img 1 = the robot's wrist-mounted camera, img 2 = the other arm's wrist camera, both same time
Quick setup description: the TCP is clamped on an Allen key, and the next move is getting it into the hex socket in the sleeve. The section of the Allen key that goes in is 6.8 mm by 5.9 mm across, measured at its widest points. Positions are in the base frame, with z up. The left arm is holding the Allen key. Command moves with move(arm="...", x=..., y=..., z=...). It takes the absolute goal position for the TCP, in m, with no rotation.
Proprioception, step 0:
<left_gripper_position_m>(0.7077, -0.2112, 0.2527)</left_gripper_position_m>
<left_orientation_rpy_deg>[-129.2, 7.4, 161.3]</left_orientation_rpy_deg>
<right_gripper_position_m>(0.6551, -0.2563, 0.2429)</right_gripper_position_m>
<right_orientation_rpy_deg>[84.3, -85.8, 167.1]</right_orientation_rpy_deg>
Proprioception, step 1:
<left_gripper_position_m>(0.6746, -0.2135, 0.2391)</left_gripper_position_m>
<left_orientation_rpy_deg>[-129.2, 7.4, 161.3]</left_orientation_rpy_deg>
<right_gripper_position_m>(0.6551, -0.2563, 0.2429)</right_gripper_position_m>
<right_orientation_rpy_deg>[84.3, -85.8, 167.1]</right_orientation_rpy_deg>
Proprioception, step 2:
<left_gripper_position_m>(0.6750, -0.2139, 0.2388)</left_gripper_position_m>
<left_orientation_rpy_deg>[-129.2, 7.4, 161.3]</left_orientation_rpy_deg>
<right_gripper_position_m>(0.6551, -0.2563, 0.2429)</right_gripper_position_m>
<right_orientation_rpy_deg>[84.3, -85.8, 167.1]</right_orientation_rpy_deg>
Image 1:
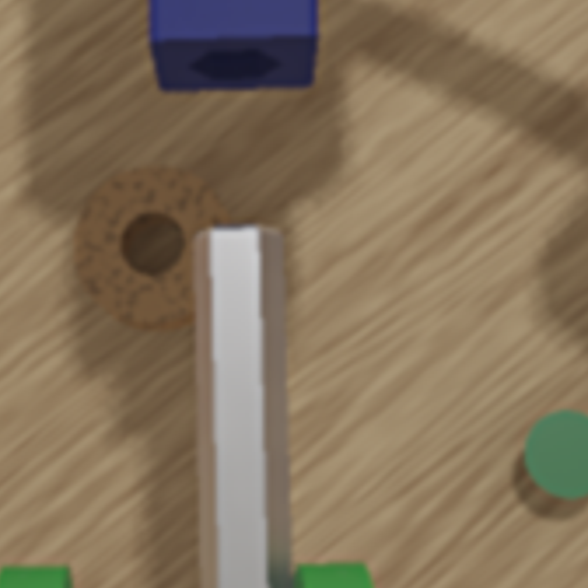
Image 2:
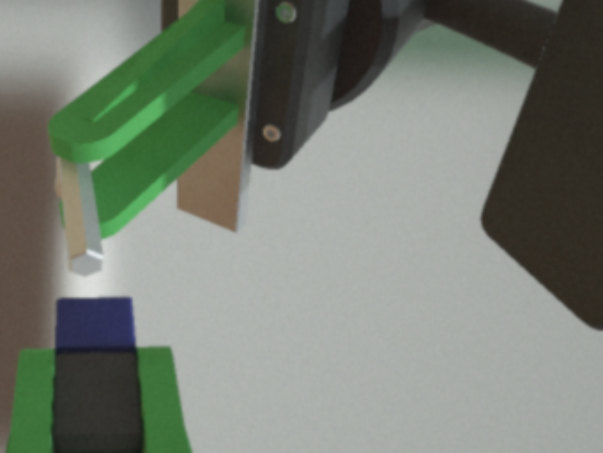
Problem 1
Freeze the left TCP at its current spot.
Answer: move(arm="left", x=0.6750, y=-0.2139, z=0.2388)
